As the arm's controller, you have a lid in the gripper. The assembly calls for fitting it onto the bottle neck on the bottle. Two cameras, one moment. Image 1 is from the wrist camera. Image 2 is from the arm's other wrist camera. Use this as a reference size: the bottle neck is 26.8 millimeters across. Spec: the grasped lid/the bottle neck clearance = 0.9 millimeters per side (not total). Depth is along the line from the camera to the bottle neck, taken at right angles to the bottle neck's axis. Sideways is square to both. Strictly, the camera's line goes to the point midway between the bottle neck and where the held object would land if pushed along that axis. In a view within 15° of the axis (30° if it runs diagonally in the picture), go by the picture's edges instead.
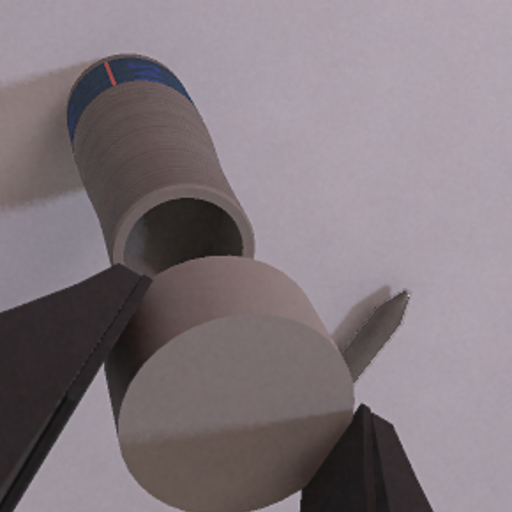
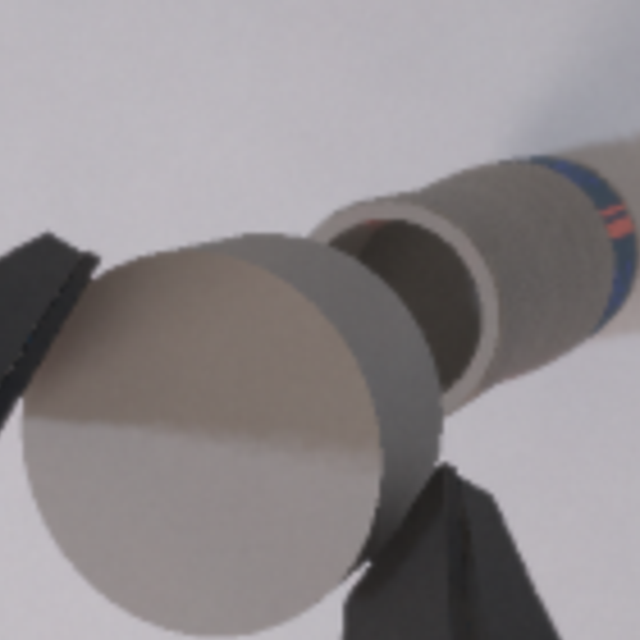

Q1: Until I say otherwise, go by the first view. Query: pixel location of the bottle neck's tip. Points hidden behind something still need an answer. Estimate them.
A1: x=184, y=253

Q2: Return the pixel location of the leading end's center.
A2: x=214, y=353

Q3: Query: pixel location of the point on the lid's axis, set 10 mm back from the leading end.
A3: x=228, y=389

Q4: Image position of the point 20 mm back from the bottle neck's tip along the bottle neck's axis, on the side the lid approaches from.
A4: x=204, y=304

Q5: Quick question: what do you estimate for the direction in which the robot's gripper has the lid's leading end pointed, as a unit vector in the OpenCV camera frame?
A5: [-0.30, -0.47, 0.83]

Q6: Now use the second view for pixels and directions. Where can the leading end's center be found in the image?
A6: x=273, y=409

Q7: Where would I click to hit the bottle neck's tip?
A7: x=388, y=315

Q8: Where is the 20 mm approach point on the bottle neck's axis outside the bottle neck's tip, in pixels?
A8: x=329, y=339

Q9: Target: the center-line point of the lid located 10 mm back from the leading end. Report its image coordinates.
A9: x=229, y=430

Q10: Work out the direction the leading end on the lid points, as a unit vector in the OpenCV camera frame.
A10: [0.29, -0.13, 0.95]

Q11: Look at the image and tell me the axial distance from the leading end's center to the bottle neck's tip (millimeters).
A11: 41

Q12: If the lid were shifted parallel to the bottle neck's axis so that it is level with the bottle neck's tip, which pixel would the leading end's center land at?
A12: x=408, y=345

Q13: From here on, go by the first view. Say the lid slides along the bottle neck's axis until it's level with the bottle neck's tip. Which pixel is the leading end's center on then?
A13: x=170, y=238
